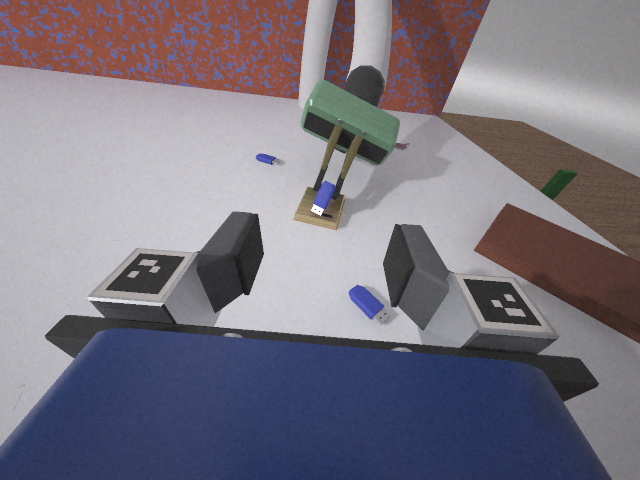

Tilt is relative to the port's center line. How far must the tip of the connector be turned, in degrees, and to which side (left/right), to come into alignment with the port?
16 degrees, right
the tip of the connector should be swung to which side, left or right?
right
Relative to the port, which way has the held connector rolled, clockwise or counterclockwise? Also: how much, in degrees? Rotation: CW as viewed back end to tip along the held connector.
Unclear from this view: somewhere between 40° clockwise and 9° clockwise. A closer look or another angle would help.
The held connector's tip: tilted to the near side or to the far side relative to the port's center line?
Near side
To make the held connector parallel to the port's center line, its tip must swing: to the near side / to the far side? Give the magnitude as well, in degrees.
Far side, 34°
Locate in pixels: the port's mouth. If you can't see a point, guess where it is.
[326, 215]
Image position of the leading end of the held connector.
[316, 213]
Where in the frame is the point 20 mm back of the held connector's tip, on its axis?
[323, 198]
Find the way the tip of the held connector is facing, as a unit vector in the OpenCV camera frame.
[-0.41, 0.88, 0.26]
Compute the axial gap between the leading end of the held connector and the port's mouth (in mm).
2.1 mm
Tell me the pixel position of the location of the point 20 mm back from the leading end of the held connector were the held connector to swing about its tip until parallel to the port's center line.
[317, 200]
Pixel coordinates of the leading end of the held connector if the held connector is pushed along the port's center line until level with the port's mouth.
[316, 214]
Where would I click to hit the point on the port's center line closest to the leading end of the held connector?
[326, 214]
